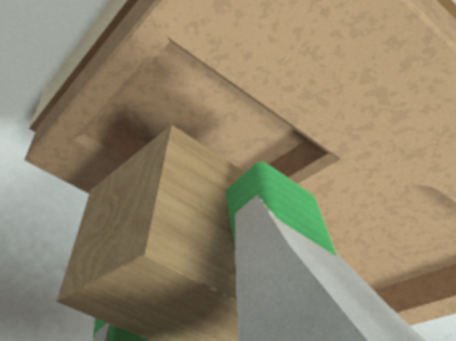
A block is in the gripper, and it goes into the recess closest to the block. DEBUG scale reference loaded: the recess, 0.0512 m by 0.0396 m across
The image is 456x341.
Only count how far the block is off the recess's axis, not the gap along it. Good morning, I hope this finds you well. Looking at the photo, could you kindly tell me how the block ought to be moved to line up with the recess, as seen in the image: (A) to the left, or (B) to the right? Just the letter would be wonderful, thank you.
A

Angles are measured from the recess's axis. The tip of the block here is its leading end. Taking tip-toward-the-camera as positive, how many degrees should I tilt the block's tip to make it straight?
-1.8 degrees

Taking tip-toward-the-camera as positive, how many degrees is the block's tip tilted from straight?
1.8 degrees

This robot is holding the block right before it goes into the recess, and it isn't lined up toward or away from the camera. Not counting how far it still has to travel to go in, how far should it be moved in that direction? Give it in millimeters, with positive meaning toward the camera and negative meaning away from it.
-1.3 mm

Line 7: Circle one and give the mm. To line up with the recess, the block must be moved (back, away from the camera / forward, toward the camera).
Back, away from the camera, 1.3 mm
